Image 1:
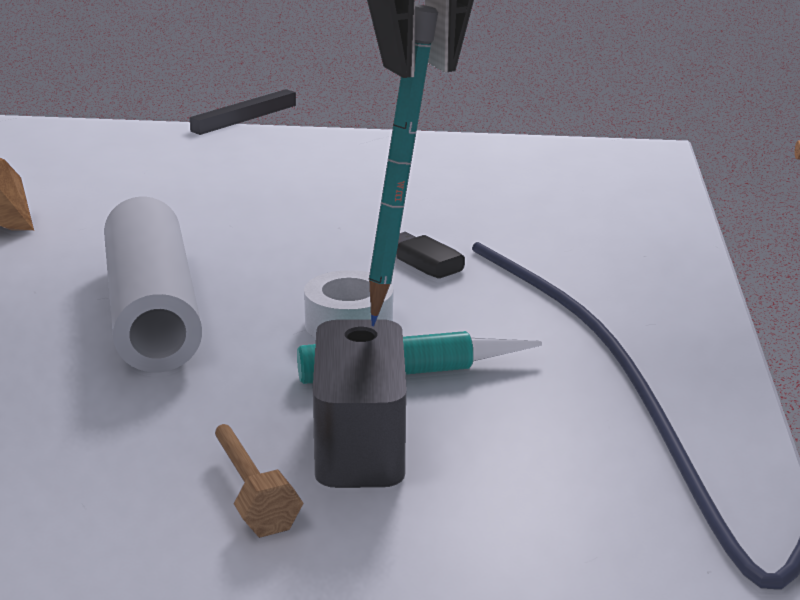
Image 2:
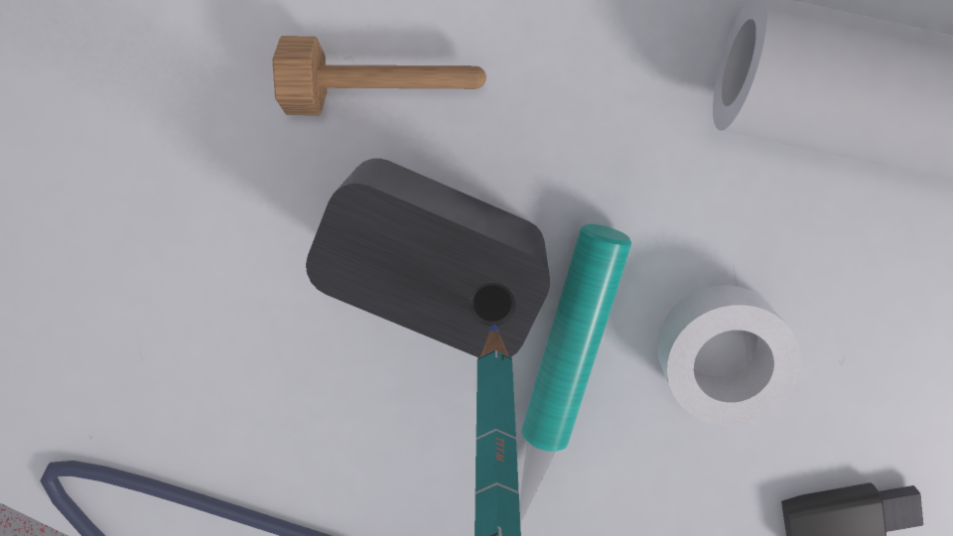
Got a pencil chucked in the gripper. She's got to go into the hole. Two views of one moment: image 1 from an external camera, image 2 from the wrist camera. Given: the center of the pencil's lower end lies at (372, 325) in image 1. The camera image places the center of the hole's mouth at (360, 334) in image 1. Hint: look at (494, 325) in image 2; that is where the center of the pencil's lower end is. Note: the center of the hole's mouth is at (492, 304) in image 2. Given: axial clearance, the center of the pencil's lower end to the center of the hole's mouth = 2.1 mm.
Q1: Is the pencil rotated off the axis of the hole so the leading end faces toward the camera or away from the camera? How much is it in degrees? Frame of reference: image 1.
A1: toward, 6°
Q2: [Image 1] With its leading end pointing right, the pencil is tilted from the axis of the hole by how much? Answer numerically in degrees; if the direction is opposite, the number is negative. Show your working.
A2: Leading end at (372, 325)
50 mm back along its center line: (394, 192)
If it were straight, that would be at (372, 195)
The difference has a component of 21.9 px right
At about 2.92 px/mm, that's 21.9 / 2.92 = 7.5 mm
Its tail end leans asin(7.5 / 50) = 9° that way, so its leading end points left
So: -9
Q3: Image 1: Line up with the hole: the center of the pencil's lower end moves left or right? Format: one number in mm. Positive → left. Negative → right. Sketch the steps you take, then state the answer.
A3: Leading end at (372, 325), hole at (360, 334)
Gap along the axis ≈ 2.1 mm
Pushed straight in, it lands at (372, 330)
Its miss has a component of 11.9 px right
Scale that way ≈ 2.8 px/mm
Offset = 11.9 / 2.8 = 4.2 mm
So: 4.2
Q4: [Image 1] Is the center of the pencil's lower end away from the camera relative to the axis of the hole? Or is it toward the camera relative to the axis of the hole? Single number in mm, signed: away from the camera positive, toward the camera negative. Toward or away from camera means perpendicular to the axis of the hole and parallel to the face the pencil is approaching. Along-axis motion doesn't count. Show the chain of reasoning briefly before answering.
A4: Image 1: leading end at (372, 325), hole at (360, 334)
Image 2: leading end at (494, 325), hole at (492, 304)
Let g be the gap along the axis, d the offset away from image 1's camera, and s the offset to the right in image 1
s ≈ 4.2 mm
In image 1 it looks 3.0 mm out along the axis: 0.88 g + 0.47 d = 3.0
In image 2 it looks 0.8 mm across the axis (right is positive): 0.93 d - 0.36 s = 0.8
Solving: g = 2.1 mm, d = 2.5 mm
So: 2.5
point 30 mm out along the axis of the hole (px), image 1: (360, 257)
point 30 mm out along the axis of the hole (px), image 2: (489, 353)
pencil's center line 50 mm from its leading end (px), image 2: (496, 460)
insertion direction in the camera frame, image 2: [0.04, -0.31, 0.95]
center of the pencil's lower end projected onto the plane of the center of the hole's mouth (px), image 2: (494, 322)
